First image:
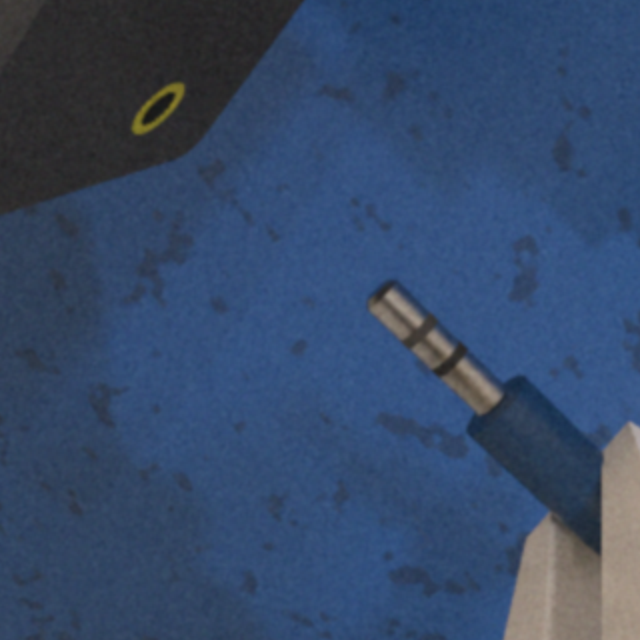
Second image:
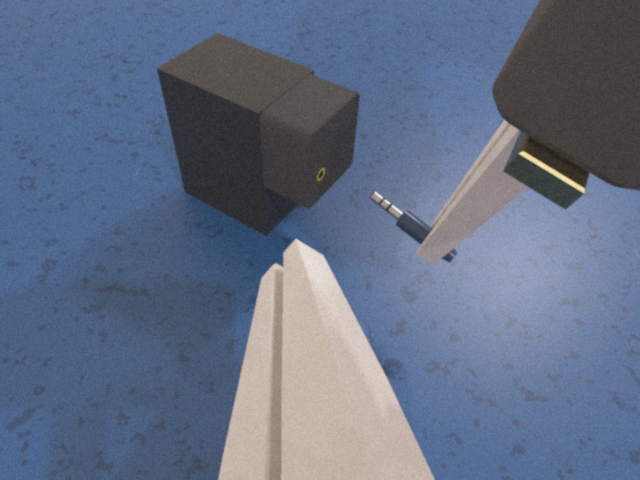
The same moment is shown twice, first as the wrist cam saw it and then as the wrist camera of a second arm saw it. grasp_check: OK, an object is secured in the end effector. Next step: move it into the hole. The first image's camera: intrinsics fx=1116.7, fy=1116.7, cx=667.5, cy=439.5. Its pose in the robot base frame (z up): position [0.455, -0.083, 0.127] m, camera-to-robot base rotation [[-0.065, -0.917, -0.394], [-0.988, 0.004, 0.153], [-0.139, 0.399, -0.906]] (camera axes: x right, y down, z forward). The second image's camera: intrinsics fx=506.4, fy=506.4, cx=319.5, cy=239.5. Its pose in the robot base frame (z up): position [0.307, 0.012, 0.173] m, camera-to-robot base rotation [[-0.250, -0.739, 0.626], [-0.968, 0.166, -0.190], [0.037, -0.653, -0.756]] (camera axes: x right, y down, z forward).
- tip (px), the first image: (377, 289)
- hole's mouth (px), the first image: (158, 108)
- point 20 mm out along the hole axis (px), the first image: (351, 285)
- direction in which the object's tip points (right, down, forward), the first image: [-0.64, -0.66, -0.40]
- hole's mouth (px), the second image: (321, 174)
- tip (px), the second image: (372, 194)
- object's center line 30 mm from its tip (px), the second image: (437, 244)
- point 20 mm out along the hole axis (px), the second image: (366, 195)
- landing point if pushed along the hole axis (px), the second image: (323, 171)
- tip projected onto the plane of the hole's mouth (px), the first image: (165, 95)
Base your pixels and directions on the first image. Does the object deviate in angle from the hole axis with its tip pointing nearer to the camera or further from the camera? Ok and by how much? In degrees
nearer, 13 degrees
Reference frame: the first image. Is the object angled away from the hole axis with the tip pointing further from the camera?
no
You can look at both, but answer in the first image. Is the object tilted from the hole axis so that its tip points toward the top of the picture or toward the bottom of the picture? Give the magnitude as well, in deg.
up, 1 degree
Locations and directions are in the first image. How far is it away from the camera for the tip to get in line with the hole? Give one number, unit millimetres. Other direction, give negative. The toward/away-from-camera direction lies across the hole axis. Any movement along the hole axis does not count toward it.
1.0
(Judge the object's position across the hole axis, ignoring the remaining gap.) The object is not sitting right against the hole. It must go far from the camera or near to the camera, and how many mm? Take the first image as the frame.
Far from the camera, by 1.0 mm.
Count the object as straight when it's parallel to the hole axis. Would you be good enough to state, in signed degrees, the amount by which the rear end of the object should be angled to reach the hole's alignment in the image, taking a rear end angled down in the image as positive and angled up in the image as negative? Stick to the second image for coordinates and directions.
-12°
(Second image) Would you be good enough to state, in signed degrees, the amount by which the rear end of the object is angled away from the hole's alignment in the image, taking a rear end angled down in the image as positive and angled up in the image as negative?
+12°
